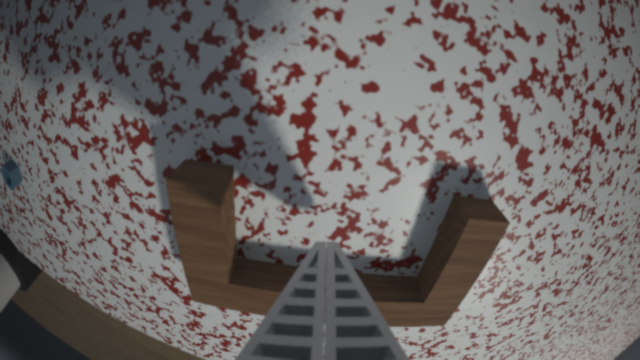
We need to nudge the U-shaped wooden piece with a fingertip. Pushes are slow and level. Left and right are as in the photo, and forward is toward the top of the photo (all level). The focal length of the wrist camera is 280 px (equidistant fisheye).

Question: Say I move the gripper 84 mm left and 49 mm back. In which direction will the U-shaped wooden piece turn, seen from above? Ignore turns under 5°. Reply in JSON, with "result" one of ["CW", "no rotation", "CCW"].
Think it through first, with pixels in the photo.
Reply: The push goes from (326, 246) to (182, 297).
In the photo, it goes mostly left.
The center of mass is at (331, 277). Projected to the push's height, it's at (331, 284).
The push's line passes above the center of mass.
Pushing left, above the center of mass, turns it counterclockwise.
Answer: {"result": "CCW"}

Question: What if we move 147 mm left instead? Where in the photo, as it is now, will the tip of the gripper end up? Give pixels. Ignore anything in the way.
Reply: (76, 223)
